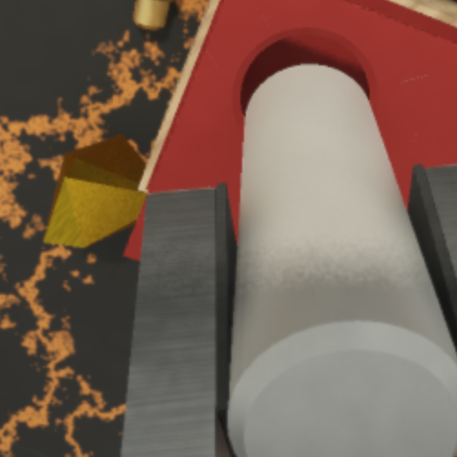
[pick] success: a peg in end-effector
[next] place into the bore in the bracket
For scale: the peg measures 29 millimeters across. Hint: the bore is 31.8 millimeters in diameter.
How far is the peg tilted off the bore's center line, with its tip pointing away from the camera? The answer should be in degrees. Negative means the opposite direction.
-6
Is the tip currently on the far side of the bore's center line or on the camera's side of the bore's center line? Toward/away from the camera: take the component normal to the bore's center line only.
far side
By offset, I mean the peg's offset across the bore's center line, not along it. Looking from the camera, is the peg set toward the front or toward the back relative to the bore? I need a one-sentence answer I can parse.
It is set toward the back.
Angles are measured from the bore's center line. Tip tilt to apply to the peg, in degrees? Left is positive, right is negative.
+2°
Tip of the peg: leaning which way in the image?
Right
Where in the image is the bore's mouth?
[305, 98]
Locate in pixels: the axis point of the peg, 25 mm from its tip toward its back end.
[316, 180]
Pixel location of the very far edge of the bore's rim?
[318, 157]
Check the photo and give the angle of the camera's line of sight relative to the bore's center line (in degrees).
20 degrees
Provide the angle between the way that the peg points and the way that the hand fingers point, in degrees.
22 degrees
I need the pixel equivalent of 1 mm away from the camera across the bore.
3.9
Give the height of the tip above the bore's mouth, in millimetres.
9.7 mm
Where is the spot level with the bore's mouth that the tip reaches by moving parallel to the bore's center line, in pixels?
[304, 104]
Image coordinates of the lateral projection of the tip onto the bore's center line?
[308, 113]
